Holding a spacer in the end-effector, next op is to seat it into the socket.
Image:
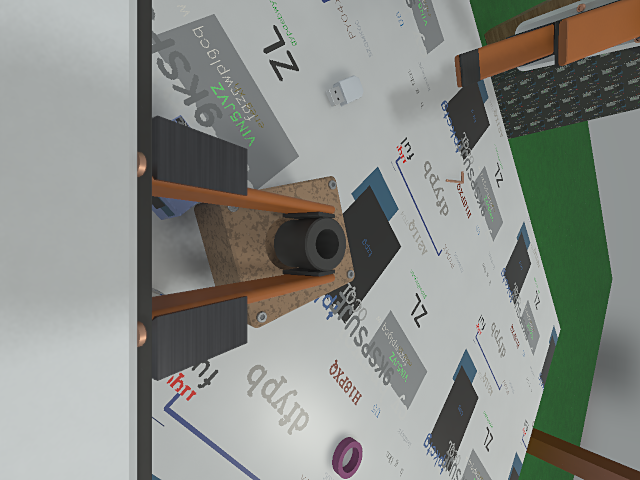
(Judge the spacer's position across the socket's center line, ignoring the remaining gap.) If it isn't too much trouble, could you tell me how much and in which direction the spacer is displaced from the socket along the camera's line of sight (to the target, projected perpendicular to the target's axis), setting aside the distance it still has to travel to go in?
1.8 mm toward the camera
